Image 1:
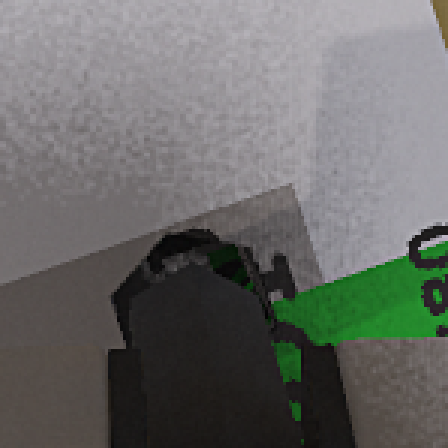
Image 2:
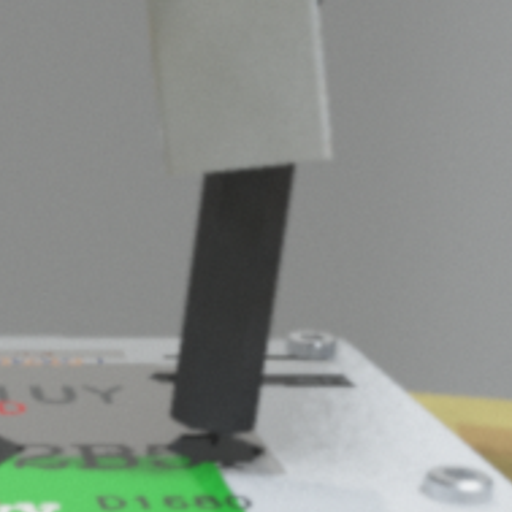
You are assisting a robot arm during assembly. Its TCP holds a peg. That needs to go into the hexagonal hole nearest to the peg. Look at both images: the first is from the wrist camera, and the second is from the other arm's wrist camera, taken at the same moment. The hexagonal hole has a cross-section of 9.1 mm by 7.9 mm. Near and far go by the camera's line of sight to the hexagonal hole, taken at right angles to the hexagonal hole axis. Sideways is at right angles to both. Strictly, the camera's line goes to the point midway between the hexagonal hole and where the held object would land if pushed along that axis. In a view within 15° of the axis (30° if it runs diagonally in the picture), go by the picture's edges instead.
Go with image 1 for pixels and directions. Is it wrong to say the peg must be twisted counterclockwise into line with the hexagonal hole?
No
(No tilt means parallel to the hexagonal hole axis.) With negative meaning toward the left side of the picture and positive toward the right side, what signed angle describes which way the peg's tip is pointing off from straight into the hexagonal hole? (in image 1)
+4°
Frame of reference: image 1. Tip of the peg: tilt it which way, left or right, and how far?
4° to the left
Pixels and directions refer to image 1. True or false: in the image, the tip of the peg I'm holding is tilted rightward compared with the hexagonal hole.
True
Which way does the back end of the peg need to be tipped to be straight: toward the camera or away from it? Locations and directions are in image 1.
The back end needs to be tipped away from the camera.
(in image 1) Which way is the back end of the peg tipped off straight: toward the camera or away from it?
The back end is tipped toward the camera.
